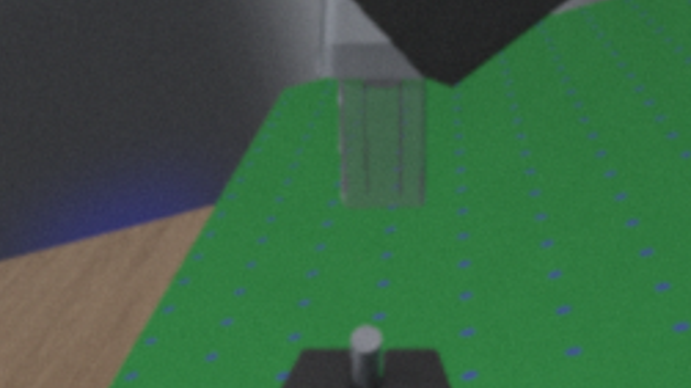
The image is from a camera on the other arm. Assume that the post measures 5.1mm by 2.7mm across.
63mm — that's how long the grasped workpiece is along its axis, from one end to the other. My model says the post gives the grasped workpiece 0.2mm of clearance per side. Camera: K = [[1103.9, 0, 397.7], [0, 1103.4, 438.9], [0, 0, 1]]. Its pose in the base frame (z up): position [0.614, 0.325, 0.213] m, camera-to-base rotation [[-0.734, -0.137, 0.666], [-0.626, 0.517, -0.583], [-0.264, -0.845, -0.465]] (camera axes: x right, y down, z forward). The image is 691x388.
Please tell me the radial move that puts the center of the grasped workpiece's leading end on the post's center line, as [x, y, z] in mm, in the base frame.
[-1.8, 4.6, 0.2]

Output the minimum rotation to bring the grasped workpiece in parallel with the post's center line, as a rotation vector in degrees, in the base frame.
[-1, -1, 0]

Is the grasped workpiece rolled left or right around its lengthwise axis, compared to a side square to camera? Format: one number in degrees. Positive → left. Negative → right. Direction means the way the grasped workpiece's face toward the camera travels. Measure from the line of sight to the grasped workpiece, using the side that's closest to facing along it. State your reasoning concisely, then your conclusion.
Across its leading end, its midline runs from (344, 191) to (423, 191)
Square to the camera, that would run from (344, 192) to (423, 191)
So it's rolled about 0°
Final answer: 0

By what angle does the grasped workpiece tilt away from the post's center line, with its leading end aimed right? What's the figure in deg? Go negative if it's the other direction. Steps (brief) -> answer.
Leading end at (383, 191)
10 mm back along its center line: (382, 74)
If it were straight, that would be at (382, 75)
The difference has a component of 0.2 px left
At about 12.01 px/mm, that's 0.2 / 12.01 = 0.0 mm
Its back end leans asin(0.0 / 10) = 0° that way
Final answer: 0

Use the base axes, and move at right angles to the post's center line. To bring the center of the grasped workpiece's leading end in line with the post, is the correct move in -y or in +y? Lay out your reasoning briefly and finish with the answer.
Move right ≈ -1.7 mm, along [-0.72, -0.64, -0.26]
Move away from the camera ≈ -4.7 mm, along [0.65, -0.75, 0.06]
y: -1.7 × -0.64 + -4.7 × -0.75 = 4.6 mm
Final answer: +y

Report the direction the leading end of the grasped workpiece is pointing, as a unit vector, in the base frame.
[0.22, 0.15, -0.96]

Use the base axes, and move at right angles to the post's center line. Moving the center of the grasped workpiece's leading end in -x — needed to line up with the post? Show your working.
Move right ≈ -1.7 mm, along [-0.72, -0.64, -0.26]
Move away from the camera ≈ -4.7 mm, along [0.65, -0.75, 0.06]
x: -1.7 × -0.72 + -4.7 × 0.65 = -1.8 mm
Final answer: Yes

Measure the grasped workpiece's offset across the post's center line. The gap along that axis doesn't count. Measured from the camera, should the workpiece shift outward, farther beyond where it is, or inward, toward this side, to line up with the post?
Inward

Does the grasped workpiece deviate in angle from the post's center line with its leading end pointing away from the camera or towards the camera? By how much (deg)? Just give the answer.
1° towards
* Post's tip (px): (366, 338)
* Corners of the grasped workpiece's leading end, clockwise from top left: (345, 175), (422, 175), (424, 209), (342, 209)
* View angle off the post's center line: 63°
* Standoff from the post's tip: 12.1 mm
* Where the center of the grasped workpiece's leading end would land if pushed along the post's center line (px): (384, 316)
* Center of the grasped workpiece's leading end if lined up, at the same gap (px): (364, 210)
